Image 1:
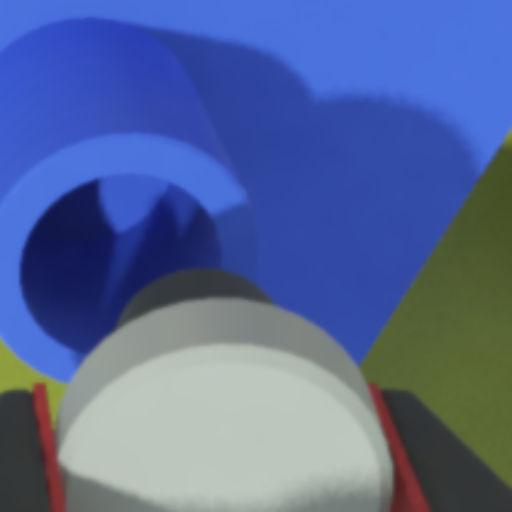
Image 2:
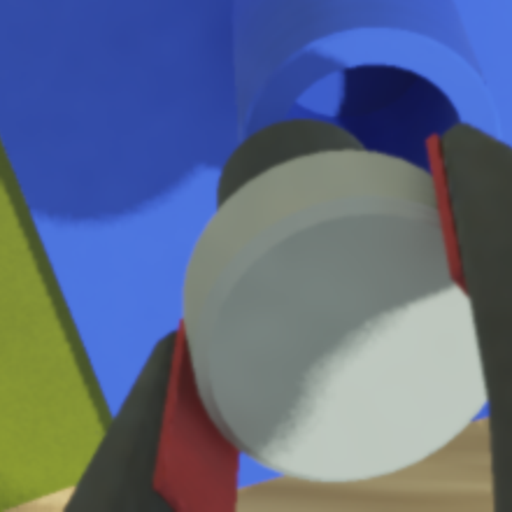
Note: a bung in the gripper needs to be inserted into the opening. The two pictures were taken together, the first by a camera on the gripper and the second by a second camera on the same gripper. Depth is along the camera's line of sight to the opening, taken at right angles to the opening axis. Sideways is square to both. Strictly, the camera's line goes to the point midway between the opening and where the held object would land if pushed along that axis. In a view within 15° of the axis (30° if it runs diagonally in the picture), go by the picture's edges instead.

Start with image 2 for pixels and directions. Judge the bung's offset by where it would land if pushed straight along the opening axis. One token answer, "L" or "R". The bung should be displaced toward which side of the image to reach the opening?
R
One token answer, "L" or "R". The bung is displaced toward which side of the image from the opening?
L
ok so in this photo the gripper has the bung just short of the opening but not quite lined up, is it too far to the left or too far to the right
too far to the left
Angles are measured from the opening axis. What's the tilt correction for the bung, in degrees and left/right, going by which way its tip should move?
7° right
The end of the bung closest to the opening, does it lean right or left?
It leans left.
